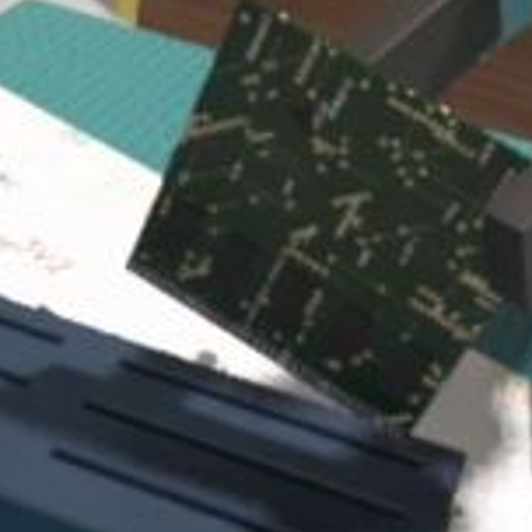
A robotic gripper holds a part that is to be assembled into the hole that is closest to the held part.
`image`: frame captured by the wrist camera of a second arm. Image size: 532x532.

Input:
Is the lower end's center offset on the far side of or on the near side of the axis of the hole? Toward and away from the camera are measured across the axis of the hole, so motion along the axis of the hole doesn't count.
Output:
Near side
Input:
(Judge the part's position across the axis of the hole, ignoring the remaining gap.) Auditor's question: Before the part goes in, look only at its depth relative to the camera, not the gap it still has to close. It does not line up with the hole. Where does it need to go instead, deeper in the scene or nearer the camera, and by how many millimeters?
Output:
Deeper in the scene, 2.6 mm
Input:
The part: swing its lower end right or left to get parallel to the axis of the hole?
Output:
Right
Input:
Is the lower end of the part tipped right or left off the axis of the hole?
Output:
Left
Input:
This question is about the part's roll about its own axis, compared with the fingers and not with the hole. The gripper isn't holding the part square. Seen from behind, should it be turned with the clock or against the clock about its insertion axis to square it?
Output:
It should be turned with the clock.
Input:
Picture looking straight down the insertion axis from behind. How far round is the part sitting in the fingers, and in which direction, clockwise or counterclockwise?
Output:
25° counterclockwise
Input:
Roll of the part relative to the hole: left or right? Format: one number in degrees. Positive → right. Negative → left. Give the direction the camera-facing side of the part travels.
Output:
-4
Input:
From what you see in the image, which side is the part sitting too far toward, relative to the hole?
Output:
The left
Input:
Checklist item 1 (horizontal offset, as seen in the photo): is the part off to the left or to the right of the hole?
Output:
Left
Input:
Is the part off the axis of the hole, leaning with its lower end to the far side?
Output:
Yes
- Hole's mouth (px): (266, 411)
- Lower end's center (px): (261, 353)
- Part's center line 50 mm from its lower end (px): (360, 172)
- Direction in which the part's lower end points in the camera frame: [-0.35, 0.74, 0.57]
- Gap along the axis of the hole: 17.2 mm
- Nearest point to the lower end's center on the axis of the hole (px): (279, 350)
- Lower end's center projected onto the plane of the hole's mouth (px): (248, 414)
